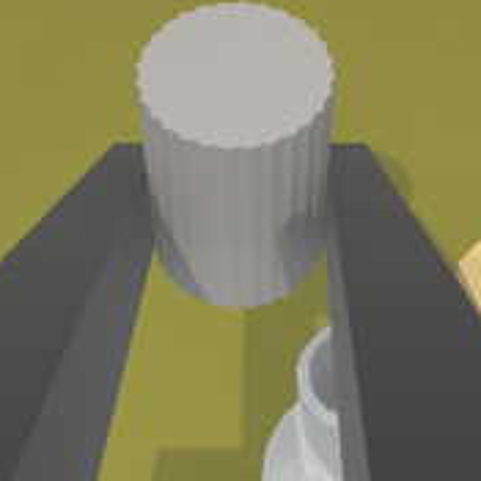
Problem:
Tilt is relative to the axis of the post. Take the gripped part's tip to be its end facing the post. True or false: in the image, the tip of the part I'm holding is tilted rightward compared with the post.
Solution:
False

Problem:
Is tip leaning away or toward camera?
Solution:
away

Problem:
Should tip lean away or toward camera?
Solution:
toward

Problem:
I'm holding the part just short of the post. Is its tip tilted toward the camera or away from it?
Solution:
Away from the camera.

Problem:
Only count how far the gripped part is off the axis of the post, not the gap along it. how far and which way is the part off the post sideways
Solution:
14.7 mm left

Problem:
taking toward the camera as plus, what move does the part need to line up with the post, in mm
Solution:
+12.9 mm

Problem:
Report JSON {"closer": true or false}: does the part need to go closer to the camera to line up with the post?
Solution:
{"closer": true}
